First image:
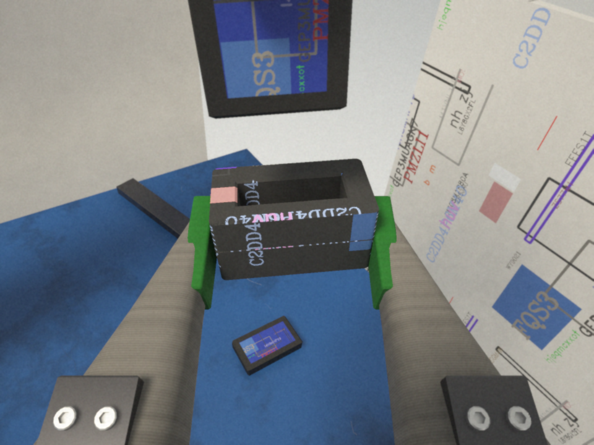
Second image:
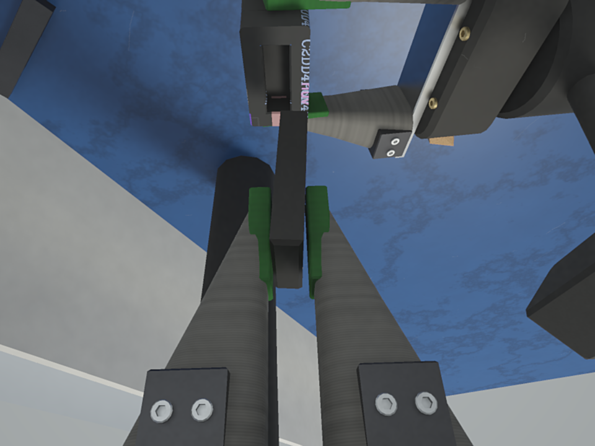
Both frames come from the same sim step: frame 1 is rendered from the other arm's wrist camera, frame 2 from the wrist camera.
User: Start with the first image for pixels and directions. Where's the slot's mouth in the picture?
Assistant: [291, 189]
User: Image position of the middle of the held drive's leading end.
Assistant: [277, 107]
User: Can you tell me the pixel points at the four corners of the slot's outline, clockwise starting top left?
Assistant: [237, 182], [341, 174], [347, 196], [237, 204]
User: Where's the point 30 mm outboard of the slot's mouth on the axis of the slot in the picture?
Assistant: [288, 91]
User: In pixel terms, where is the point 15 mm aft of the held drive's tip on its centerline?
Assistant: [273, 38]
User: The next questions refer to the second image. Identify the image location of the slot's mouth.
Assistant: [277, 82]
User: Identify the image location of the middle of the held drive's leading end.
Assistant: [294, 140]
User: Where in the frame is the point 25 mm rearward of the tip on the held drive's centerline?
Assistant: [291, 195]
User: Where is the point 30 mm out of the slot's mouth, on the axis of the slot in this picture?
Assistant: [277, 136]
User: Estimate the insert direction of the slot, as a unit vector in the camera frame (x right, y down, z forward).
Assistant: [-0.03, -0.83, 0.55]
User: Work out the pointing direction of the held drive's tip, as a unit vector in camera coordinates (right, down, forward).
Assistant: [0.04, -0.84, 0.55]
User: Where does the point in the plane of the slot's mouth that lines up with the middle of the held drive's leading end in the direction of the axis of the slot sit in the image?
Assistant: [292, 88]
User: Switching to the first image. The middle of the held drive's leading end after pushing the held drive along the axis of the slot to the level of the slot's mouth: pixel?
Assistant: [281, 203]
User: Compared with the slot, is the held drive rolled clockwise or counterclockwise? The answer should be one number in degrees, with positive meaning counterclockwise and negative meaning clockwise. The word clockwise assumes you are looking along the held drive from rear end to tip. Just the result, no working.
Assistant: 0.0
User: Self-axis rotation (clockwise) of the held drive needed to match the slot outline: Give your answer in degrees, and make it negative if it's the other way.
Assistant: 0.0
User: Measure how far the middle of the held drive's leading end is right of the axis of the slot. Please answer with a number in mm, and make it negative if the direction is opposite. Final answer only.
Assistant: -2.8
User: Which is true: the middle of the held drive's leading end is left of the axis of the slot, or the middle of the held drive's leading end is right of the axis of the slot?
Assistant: left
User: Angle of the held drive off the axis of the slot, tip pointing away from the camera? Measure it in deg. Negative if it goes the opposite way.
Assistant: -4.0
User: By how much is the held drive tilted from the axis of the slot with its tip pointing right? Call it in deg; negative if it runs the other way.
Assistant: 0.8
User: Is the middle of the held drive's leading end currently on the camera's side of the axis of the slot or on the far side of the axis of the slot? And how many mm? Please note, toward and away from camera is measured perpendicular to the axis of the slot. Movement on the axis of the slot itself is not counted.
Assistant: 6.1 mm to the camera's side
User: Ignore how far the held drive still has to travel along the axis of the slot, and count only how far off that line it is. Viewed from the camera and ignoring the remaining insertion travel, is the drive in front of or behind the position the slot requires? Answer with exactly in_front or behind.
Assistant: in_front
